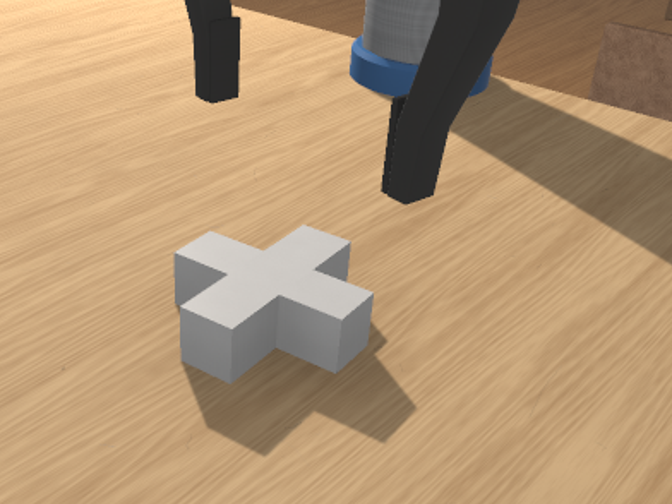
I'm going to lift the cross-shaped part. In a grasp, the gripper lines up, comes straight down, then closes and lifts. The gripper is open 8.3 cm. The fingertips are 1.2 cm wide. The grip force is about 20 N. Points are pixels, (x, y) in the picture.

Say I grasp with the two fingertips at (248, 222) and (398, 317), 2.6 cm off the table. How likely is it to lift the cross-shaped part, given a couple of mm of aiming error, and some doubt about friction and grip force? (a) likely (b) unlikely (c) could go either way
b
